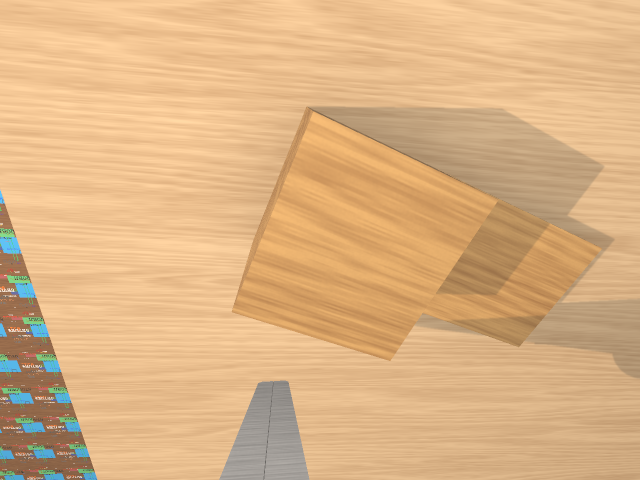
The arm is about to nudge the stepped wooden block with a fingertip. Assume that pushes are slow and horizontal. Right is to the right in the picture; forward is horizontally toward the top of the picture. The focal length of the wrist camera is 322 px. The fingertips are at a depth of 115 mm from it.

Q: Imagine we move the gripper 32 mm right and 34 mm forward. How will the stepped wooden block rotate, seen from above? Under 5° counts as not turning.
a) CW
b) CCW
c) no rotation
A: c
